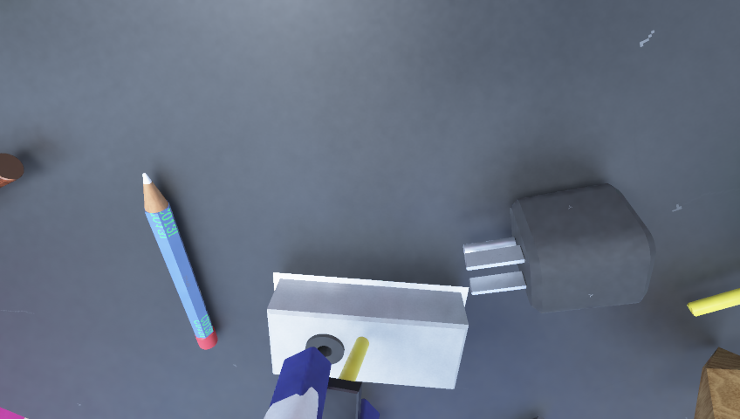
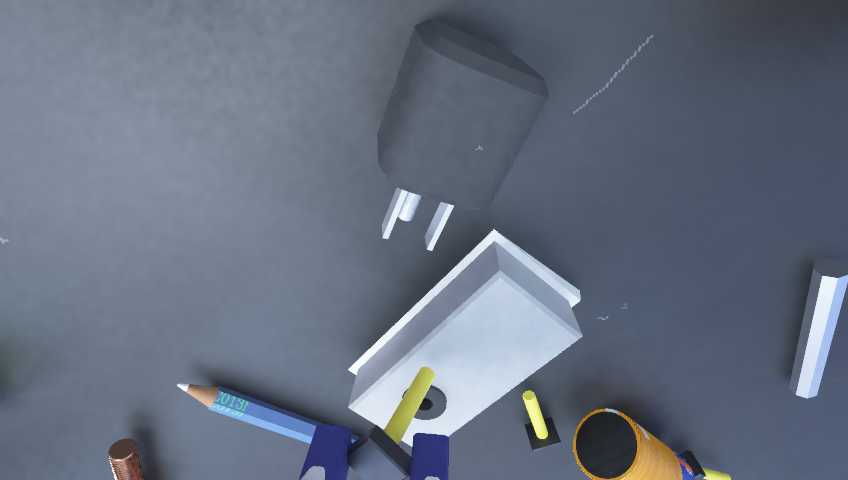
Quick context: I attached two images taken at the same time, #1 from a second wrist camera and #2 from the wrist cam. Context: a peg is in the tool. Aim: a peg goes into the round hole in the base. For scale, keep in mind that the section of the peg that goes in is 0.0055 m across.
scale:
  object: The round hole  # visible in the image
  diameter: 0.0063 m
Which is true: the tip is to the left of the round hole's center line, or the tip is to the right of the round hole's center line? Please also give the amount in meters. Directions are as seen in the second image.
0.000 m

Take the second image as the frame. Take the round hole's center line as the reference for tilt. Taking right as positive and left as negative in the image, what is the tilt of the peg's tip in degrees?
18°

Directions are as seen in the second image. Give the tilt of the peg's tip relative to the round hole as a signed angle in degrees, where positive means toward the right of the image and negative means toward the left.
+18°

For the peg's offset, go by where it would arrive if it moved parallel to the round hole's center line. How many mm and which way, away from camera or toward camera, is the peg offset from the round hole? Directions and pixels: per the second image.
19 mm toward the camera.

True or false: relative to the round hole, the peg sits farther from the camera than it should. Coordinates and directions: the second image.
False

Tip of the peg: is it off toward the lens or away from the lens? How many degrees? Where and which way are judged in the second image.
Away from the lens, 2°
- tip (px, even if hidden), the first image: x=362, y=342
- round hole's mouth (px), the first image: x=324, y=351
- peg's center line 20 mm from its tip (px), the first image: x=349, y=373
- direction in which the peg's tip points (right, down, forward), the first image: [0.20, -0.18, 0.96]
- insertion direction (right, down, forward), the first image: [0.06, -0.46, 0.89]
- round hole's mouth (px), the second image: x=424, y=404
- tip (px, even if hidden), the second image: x=427, y=372
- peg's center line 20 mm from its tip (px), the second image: x=402, y=416
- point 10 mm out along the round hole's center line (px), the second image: x=422, y=427
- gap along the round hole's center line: 0.004 m
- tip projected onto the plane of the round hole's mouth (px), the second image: x=428, y=363
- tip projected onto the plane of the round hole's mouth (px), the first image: x=363, y=334

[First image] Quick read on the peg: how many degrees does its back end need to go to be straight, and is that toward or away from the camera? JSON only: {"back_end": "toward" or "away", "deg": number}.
{"back_end": "away", "deg": 15}

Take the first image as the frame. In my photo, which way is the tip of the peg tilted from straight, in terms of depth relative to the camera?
Away from the camera
